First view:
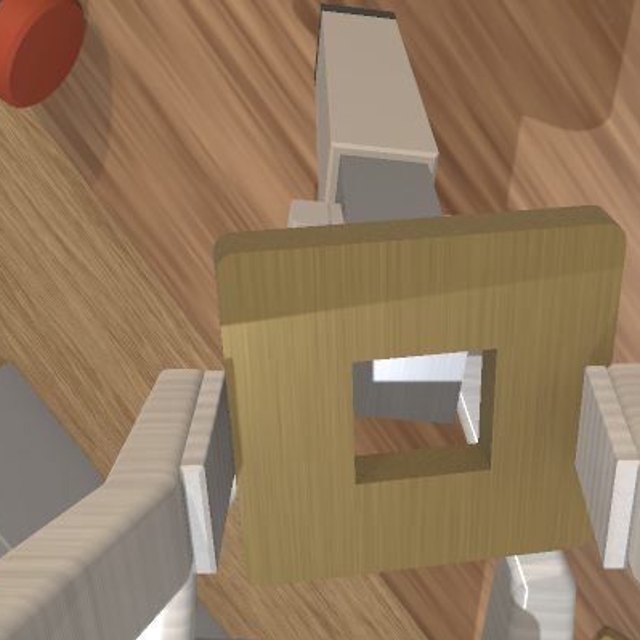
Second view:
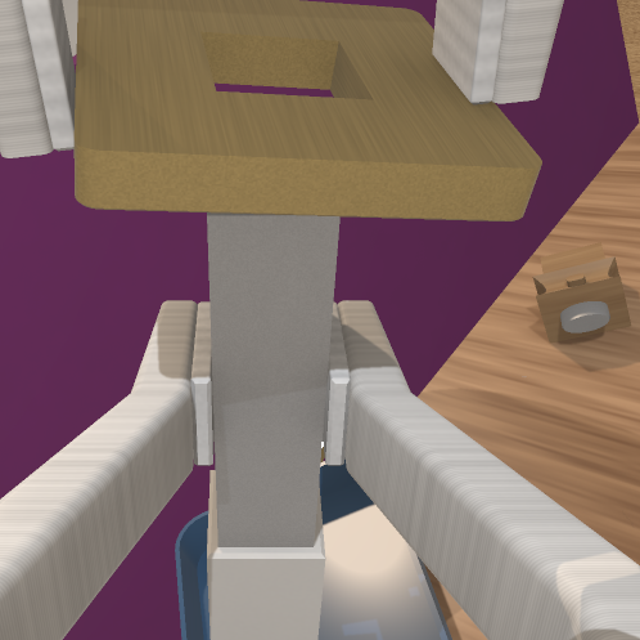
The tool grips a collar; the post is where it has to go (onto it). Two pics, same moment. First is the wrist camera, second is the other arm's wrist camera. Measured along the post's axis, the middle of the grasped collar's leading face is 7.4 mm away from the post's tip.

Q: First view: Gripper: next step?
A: Swing the collar's tail end 7° left, pivoting on its leading end. Roll it 8° clockwise, as seen from its tail end. Shift the collar 0.5 mm left and 1.1 mm to the far side. Then slide it straight on.

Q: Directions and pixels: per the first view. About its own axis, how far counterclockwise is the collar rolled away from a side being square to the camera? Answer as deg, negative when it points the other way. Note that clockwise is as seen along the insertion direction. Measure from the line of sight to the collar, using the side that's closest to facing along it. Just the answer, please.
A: -19

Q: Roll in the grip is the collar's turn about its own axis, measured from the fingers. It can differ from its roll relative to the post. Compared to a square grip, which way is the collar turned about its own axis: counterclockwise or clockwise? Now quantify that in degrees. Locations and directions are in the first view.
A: 0°
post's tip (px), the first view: (405, 369)
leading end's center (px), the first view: (413, 392)
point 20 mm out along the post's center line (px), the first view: (420, 462)
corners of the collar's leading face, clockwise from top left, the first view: (210, 232), (609, 202), (574, 519), (243, 558)
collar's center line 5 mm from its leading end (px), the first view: (423, 415)
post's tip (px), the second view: (272, 182)
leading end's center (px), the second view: (275, 115)
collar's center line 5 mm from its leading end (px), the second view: (281, 70)
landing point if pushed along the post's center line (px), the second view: (273, 177)
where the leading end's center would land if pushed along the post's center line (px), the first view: (408, 360)
